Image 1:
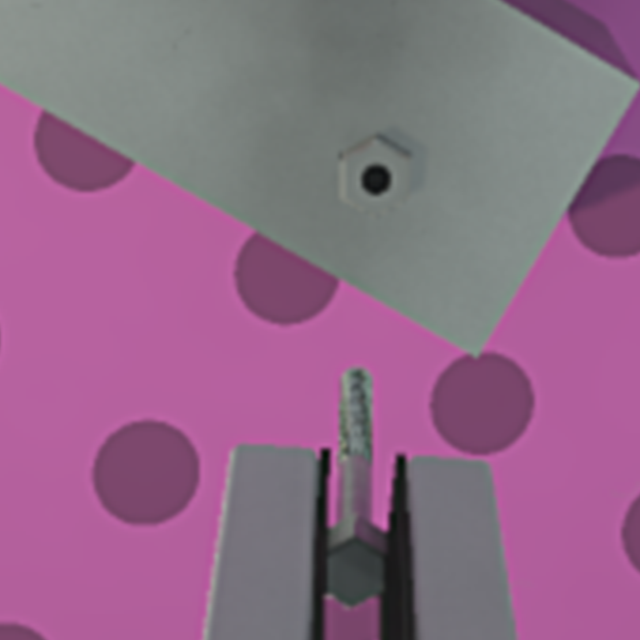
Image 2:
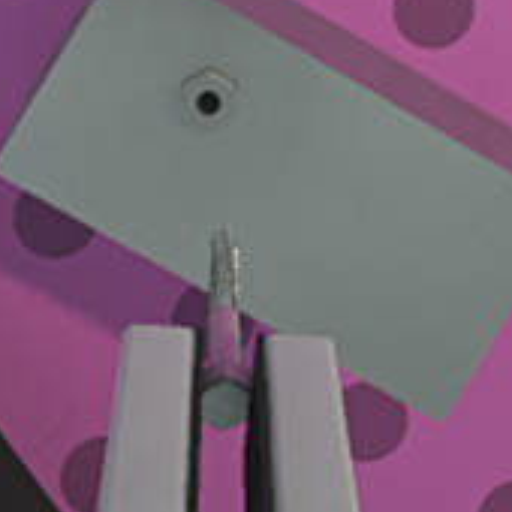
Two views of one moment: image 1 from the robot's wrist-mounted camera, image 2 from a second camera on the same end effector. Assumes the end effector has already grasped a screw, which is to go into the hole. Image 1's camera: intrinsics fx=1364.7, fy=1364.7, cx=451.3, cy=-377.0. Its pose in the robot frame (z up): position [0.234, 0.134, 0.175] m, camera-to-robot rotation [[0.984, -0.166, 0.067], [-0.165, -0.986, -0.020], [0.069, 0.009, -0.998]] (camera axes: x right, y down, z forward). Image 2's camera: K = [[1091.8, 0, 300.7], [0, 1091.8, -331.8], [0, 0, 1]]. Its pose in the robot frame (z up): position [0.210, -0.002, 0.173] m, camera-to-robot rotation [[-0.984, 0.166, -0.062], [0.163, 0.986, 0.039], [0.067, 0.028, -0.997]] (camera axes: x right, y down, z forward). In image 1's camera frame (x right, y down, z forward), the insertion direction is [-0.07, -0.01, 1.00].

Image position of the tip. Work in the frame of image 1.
[356, 381]

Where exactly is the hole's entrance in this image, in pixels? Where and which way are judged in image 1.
[376, 179]

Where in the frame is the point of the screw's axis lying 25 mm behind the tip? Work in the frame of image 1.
[353, 567]

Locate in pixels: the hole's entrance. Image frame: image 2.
[208, 103]

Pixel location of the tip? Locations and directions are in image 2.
[223, 240]

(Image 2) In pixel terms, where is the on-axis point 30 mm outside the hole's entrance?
[204, 207]

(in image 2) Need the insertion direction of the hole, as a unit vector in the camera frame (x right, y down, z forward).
[-0.07, -0.03, 1.00]

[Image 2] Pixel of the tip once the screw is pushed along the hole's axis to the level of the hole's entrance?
[224, 92]

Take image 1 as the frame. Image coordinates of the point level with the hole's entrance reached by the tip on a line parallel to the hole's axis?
[356, 192]

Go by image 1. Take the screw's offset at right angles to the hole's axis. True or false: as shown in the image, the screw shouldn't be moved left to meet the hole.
True

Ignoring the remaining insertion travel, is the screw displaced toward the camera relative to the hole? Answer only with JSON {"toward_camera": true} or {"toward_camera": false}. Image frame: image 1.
{"toward_camera": false}
